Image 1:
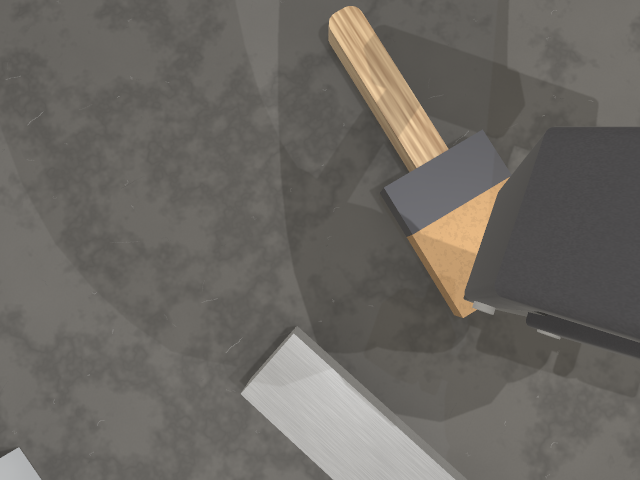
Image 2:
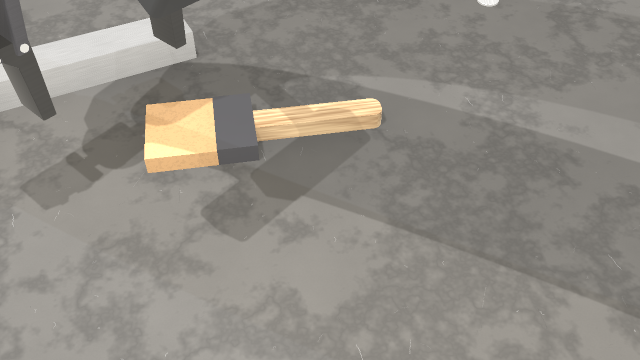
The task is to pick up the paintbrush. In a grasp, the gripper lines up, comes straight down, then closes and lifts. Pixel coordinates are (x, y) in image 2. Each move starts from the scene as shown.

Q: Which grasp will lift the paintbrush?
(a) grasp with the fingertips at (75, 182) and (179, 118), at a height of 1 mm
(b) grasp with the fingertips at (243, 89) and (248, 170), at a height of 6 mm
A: (b)

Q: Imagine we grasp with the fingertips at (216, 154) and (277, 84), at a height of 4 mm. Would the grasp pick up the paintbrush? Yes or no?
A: No

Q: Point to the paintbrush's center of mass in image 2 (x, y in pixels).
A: (241, 127)

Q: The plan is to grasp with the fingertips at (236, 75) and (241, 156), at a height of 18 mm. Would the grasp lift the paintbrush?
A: No.

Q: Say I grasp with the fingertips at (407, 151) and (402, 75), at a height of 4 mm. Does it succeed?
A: No
